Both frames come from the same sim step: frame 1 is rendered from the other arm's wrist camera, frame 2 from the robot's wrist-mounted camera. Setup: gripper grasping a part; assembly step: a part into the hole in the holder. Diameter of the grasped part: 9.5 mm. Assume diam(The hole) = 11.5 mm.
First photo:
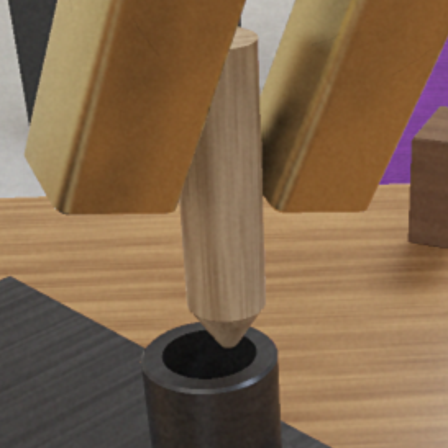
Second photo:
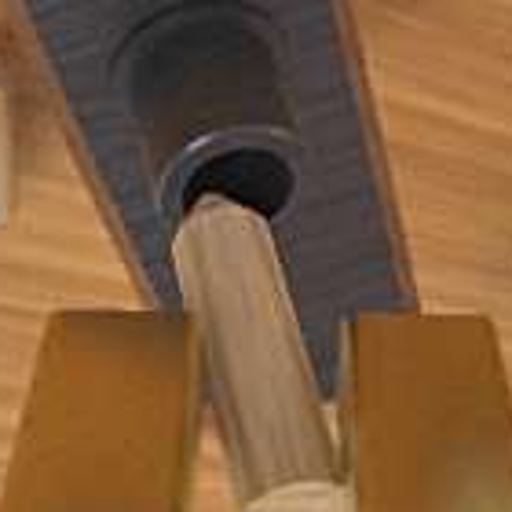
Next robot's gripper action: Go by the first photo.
Move the part 2.4 mm left and 1.7 mm closer to the camera. Then guide it straight in.

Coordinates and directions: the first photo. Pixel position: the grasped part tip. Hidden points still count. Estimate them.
(228, 343)

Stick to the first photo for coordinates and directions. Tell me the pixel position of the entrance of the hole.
(209, 353)

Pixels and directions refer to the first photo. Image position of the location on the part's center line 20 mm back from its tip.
(220, 189)

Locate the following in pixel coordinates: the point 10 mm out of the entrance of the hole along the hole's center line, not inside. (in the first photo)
(203, 280)

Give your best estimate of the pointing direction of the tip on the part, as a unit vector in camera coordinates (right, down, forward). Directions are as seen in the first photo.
[-0.01, 0.83, 0.56]

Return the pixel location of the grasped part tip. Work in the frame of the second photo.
(209, 200)

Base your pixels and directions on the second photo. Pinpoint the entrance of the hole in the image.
(238, 191)

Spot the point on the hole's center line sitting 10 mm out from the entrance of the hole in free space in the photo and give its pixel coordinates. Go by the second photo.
(262, 263)

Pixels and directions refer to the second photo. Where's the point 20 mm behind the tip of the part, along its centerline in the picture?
(251, 356)

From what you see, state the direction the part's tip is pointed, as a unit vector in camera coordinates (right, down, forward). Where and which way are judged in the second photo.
[-0.22, -0.67, 0.71]

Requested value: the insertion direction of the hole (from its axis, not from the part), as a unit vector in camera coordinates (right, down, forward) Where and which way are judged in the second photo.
[-0.24, -0.66, 0.71]

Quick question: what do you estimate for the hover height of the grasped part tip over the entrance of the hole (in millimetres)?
0.2

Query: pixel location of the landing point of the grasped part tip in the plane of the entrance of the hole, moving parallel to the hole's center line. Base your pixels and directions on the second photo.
(209, 199)

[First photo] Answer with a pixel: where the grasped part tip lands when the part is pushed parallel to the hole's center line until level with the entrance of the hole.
(228, 344)
